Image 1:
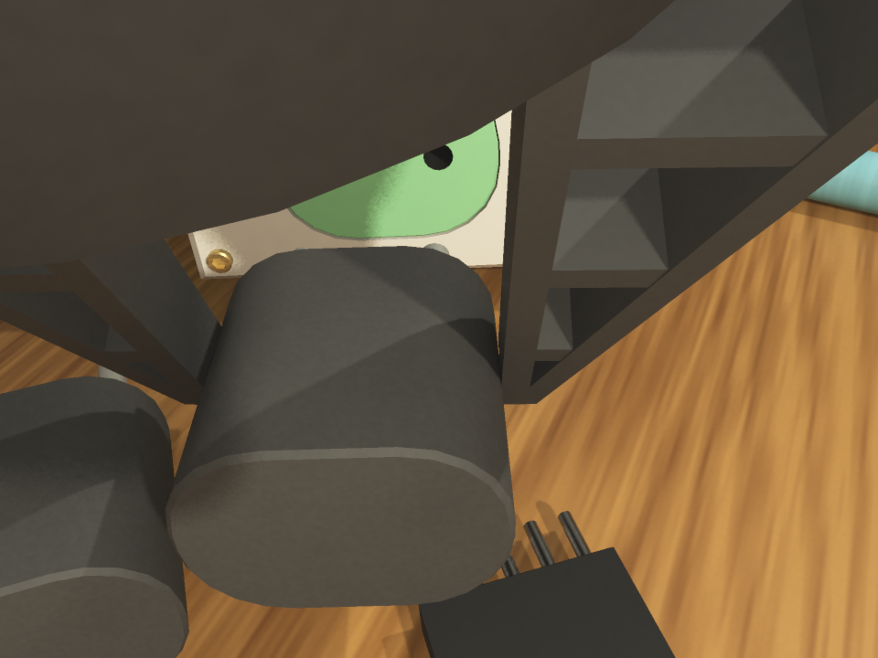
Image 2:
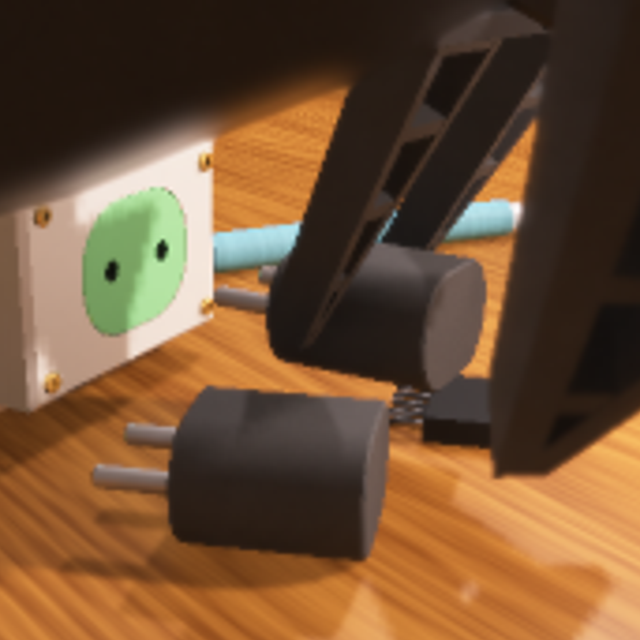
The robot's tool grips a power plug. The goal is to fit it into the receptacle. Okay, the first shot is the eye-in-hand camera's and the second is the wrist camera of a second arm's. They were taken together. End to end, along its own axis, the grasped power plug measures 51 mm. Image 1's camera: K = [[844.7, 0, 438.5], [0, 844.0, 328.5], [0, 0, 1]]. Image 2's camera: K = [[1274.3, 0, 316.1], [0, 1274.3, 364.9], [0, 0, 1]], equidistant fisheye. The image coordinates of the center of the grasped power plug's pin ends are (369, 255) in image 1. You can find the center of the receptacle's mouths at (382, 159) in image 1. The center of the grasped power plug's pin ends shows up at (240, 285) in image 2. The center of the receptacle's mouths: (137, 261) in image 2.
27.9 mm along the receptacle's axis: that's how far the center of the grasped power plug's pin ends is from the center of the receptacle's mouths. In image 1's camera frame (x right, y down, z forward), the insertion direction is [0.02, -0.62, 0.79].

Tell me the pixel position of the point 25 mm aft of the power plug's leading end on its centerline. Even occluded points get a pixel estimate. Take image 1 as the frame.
(358, 368)
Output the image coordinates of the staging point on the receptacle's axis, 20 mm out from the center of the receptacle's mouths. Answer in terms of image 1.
(373, 219)
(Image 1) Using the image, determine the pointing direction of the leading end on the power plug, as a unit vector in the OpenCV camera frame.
[-0.01, -0.62, 0.78]
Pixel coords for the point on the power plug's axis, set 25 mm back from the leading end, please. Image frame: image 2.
(342, 303)
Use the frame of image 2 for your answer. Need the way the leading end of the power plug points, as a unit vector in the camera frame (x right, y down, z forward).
[-0.89, -0.18, 0.42]
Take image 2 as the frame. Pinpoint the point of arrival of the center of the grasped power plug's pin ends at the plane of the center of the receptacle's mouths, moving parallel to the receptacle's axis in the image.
(137, 266)
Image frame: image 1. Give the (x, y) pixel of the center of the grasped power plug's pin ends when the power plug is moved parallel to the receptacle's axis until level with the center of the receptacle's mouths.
(383, 166)
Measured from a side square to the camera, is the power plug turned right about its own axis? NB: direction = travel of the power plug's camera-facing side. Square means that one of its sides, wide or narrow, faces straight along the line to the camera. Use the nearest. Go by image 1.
no
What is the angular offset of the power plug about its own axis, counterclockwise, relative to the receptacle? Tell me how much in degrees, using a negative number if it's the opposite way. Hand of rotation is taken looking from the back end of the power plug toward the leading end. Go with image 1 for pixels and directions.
-2
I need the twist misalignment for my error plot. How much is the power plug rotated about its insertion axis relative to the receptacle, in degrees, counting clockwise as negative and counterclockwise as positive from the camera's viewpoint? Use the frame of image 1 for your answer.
-2°
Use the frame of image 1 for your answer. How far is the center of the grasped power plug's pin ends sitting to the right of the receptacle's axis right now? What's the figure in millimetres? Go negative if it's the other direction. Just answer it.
0
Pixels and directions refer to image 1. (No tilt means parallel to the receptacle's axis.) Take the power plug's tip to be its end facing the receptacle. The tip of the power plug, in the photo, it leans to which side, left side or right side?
left
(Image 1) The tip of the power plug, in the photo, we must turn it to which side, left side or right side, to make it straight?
right
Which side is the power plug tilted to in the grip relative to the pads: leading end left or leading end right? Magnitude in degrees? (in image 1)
2° left
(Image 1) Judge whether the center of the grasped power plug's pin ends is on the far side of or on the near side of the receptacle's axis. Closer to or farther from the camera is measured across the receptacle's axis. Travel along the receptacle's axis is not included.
far side
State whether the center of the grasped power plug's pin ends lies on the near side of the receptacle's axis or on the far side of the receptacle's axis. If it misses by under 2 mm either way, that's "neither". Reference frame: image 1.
neither
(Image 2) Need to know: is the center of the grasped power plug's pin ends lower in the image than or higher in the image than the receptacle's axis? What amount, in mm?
1 mm lower
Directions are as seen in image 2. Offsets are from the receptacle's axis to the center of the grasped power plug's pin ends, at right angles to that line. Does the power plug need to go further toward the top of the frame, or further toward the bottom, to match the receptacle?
Further toward the top
